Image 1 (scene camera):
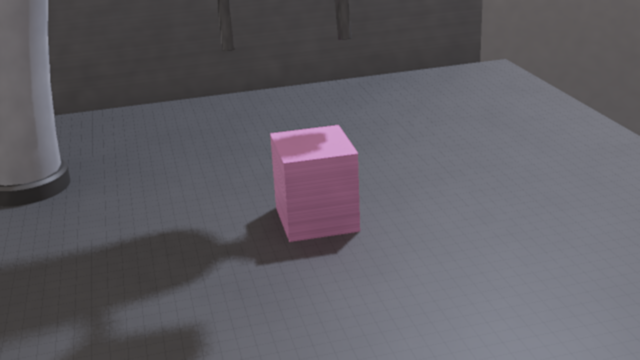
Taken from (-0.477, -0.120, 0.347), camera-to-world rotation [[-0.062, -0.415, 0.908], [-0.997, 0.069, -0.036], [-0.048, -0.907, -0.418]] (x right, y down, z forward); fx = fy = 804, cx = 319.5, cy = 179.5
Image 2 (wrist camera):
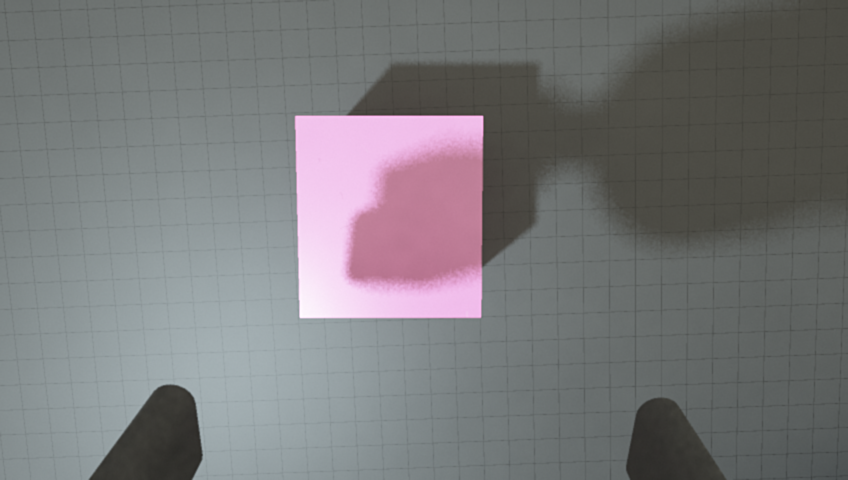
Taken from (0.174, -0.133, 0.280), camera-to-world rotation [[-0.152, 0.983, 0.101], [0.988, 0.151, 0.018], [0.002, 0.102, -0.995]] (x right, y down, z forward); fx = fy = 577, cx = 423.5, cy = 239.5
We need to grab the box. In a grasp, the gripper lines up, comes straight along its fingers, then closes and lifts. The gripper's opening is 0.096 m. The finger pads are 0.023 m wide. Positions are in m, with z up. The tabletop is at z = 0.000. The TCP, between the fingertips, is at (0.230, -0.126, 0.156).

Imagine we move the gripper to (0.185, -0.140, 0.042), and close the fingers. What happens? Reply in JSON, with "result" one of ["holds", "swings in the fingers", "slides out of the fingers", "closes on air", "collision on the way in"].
{"result": "holds"}

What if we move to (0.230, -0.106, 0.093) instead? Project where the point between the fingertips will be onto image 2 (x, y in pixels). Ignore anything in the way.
(476, 359)

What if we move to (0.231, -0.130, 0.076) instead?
(406, 338)
